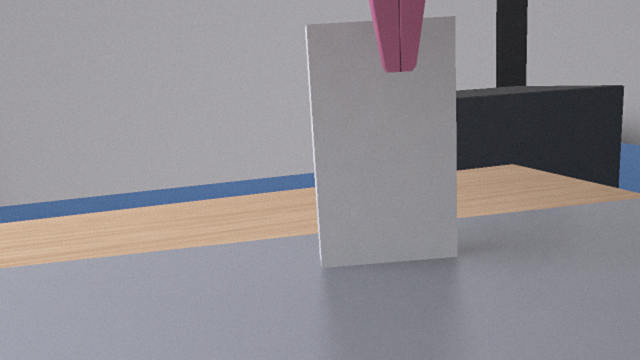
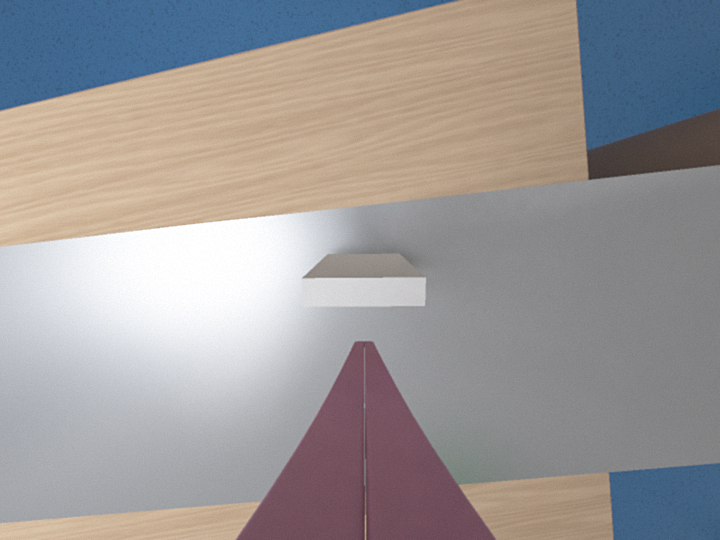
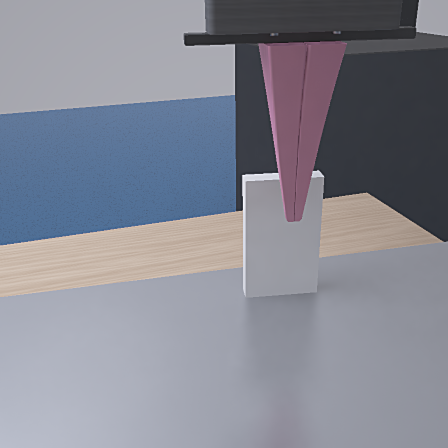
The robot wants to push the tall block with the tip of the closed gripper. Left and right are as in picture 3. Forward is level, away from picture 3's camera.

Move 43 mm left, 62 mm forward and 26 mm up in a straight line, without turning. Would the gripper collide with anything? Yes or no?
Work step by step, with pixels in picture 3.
Path of the gripper's tip: (293, 220) to (225, 153)
Height above the table: 73 mm to 99 mm
After 29 mm, a finger hits the tall block at (274, 179).
Answer: Yes
